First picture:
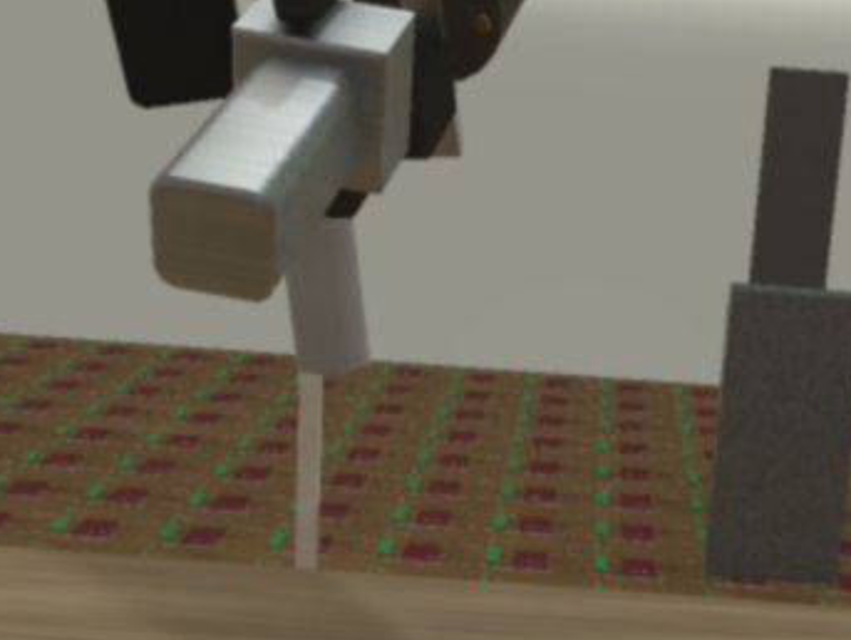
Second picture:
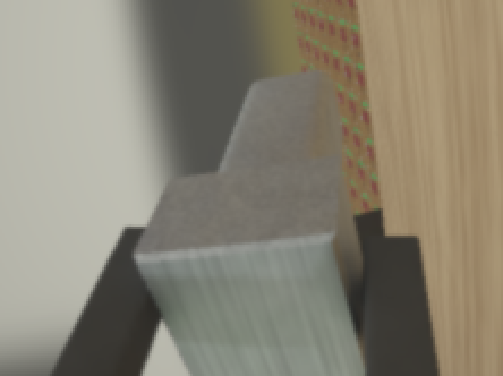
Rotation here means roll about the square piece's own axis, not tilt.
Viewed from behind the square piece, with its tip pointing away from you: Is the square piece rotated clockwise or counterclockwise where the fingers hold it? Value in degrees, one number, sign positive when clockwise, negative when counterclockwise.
-11

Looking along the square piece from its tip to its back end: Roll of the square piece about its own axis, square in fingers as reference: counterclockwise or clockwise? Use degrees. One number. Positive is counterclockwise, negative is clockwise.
-11

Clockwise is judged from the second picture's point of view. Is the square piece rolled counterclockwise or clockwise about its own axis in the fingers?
Counterclockwise

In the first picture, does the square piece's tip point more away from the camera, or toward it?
Toward

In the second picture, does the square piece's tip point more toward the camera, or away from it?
Away
